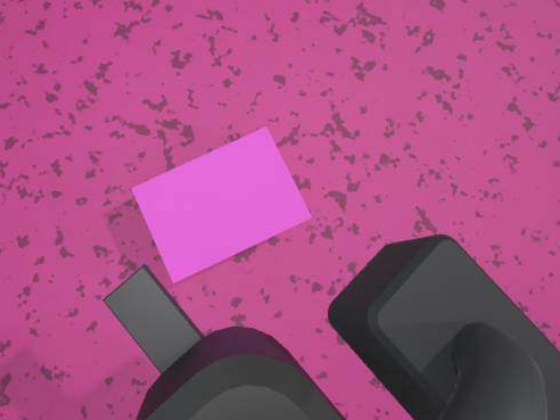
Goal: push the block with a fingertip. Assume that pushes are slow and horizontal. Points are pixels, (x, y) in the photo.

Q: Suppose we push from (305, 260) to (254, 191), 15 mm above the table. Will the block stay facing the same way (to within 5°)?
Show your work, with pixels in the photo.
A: In the photo, it goes mostly up.
The center of mass is at (220, 204).
The push's line passes right of the center of mass.
Pushing up, right of the center of mass, turns it counterclockwise.
Answer: No.
